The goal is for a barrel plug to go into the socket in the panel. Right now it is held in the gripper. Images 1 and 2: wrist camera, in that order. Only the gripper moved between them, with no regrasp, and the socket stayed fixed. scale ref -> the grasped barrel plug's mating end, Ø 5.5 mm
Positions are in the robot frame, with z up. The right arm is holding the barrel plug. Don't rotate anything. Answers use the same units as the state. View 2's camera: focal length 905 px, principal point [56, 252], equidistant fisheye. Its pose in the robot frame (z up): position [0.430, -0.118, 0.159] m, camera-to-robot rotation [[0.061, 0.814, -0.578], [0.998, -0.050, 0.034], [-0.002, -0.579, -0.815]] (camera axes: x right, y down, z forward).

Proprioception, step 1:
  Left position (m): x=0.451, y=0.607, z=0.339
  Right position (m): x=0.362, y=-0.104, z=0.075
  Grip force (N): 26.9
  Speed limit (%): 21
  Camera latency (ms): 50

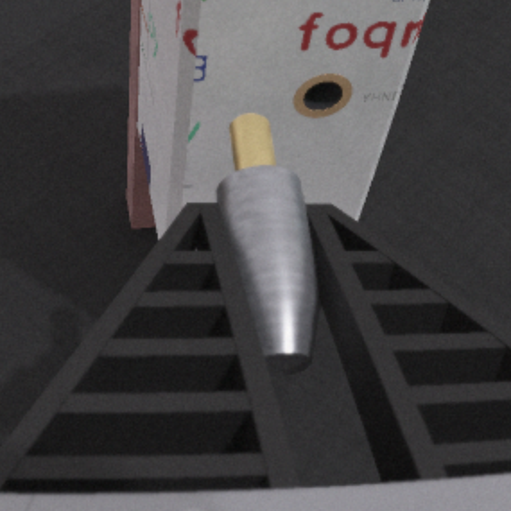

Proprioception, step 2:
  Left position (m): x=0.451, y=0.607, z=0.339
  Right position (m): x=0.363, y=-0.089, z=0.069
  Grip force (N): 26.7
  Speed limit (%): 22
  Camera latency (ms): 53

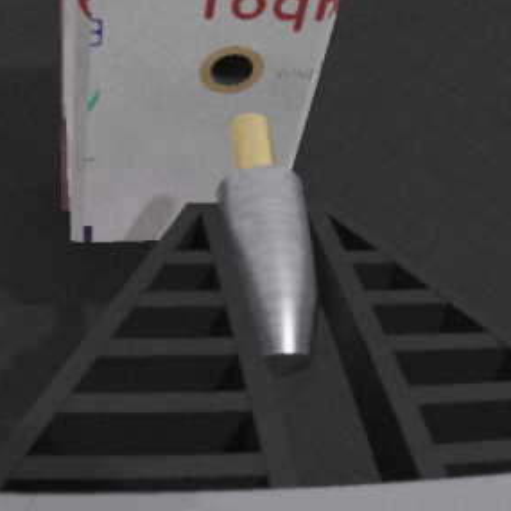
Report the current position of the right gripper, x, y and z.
x=0.363, y=-0.089, z=0.069
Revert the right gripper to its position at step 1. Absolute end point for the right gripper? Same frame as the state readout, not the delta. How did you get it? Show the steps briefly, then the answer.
Now at x=0.363, y=-0.089, z=0.069
Move by x=-0.001, y=-0.015, z=0.006
x: 0.363 - 0.001 = 0.362
y: -0.089 - 0.015 = -0.104
z: 0.069 + 0.006 = 0.075
So: x=0.362, y=-0.104, z=0.075
